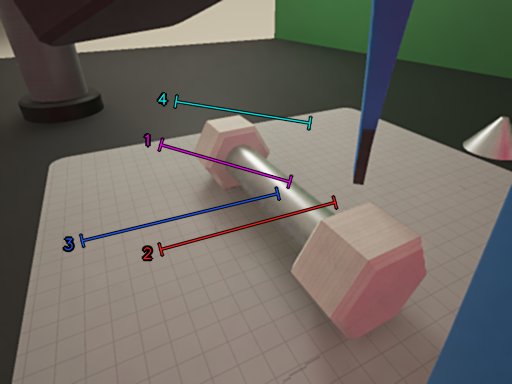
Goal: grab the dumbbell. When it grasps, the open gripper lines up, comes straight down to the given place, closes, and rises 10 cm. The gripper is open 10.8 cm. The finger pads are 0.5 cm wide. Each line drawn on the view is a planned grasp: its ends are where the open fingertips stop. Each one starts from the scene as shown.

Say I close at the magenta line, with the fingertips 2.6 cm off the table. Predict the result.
A finger hits the dumbbell on the way in.

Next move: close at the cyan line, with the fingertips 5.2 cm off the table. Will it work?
No.

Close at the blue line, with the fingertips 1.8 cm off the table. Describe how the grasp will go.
A finger hits the dumbbell on the way in.
